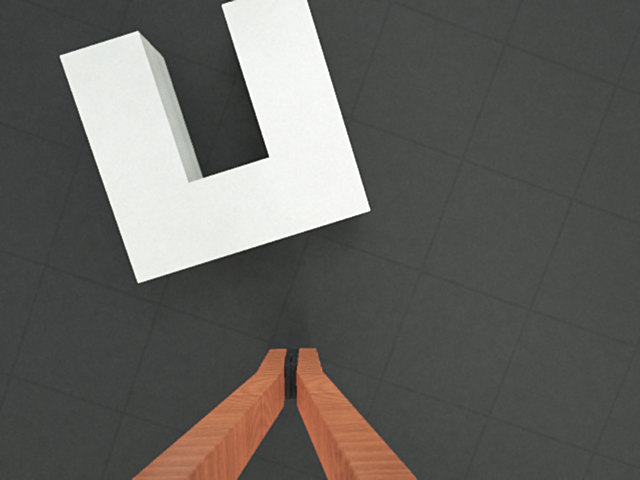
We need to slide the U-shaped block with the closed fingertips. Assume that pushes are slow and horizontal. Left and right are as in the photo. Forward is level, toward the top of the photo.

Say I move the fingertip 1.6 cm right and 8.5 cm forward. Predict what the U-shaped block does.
It slides, and turns counterclockwise by about 30° (seen from above).
